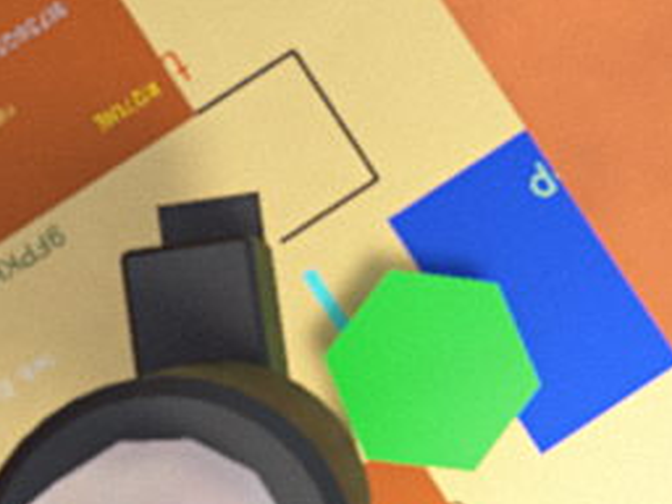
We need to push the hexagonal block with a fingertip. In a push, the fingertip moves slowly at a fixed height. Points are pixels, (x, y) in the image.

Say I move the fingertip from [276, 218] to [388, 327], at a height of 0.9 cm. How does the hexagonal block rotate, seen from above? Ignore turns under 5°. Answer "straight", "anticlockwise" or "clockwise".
straight
